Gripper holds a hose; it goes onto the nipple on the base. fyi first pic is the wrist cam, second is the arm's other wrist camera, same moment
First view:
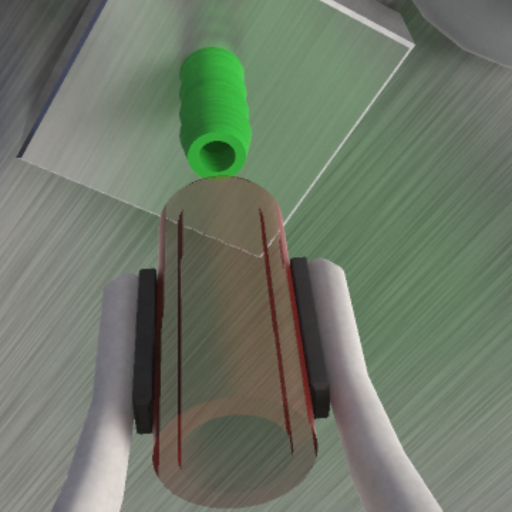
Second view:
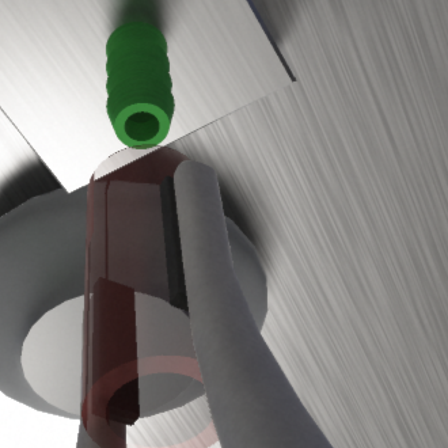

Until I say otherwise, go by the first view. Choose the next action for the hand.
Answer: It's lined up and straight, so guide it straight on.
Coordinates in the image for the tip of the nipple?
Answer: [217, 156]
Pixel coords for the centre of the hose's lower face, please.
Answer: [221, 225]
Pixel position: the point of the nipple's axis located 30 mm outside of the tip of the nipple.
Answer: [226, 303]
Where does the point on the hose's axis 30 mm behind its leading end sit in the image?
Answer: [233, 413]
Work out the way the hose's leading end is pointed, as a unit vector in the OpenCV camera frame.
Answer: [-0.10, -0.51, 0.85]
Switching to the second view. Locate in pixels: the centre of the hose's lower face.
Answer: [146, 191]
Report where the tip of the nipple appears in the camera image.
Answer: [142, 126]
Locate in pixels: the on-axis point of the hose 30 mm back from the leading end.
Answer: [158, 370]
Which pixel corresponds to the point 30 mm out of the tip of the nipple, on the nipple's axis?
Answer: [151, 267]
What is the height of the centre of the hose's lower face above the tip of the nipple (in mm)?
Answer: 16 mm
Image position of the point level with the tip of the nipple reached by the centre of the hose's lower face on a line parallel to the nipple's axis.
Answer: [141, 126]
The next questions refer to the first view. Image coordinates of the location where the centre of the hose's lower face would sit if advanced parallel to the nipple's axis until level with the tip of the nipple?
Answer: [216, 156]
